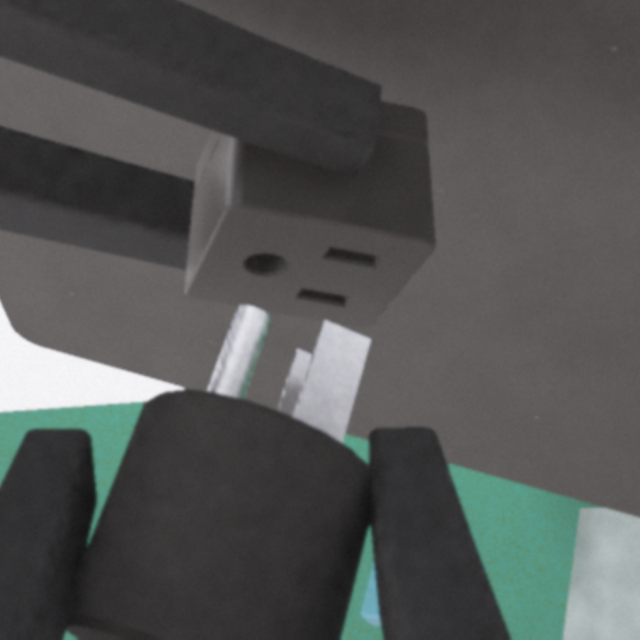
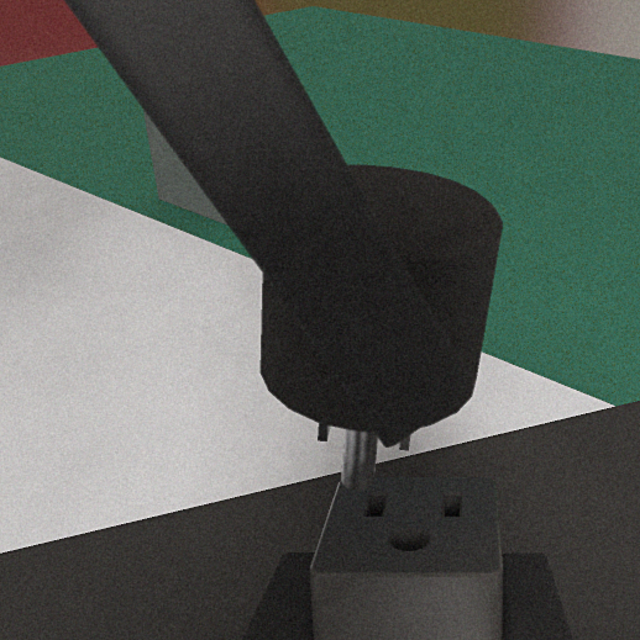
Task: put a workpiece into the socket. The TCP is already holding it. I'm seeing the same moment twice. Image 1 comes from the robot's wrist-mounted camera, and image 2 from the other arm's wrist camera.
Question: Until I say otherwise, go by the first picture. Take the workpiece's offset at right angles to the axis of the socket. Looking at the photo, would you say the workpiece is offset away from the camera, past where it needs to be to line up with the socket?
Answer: No
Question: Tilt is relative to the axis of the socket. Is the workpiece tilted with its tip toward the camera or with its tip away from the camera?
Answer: It's tilted 4° with its tip toward the camera.
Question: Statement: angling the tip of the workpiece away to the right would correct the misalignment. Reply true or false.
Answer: false
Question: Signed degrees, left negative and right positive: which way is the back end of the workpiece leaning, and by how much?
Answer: -16°
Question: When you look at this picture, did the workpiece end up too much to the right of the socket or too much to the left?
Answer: left
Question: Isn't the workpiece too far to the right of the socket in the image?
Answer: No
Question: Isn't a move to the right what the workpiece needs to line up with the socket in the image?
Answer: Yes
